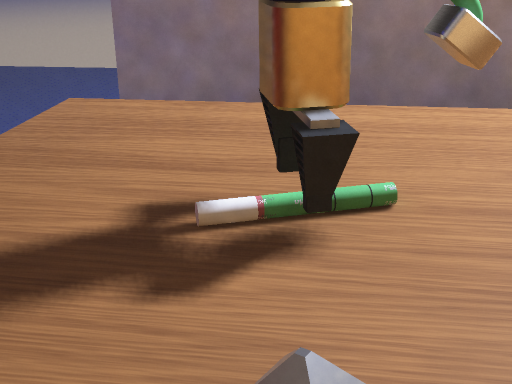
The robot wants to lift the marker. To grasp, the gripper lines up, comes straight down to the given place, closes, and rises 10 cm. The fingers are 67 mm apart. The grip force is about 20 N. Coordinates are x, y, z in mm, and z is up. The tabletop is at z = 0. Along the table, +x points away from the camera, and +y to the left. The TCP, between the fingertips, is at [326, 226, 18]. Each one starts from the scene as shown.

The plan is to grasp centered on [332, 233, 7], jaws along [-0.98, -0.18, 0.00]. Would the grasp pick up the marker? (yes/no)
yes

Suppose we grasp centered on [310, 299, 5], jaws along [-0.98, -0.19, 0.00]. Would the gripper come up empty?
No.

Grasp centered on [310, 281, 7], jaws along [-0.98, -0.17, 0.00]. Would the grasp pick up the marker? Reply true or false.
true

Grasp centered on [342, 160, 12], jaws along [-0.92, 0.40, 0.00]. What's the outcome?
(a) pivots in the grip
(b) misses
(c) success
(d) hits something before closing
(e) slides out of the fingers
e

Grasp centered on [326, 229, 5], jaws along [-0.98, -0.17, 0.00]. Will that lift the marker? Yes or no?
Yes

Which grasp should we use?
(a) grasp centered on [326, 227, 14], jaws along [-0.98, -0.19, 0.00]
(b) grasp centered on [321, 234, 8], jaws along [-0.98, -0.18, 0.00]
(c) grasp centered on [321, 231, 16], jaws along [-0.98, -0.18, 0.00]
(b)

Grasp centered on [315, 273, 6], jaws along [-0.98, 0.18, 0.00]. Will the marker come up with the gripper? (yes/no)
yes
